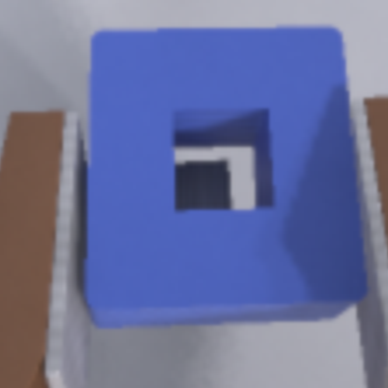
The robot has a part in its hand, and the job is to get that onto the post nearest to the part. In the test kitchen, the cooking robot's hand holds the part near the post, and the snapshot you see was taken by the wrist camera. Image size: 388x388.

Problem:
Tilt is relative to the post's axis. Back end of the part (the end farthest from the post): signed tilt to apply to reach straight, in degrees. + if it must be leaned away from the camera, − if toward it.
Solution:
5°

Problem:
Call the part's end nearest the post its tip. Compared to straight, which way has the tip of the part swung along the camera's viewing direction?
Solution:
Away from the camera

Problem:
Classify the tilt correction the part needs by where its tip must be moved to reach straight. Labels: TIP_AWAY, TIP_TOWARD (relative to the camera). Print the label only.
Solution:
TIP_TOWARD

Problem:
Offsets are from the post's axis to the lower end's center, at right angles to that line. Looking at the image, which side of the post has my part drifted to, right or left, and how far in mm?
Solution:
Right, 2 mm

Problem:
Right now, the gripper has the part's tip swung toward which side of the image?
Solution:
Left
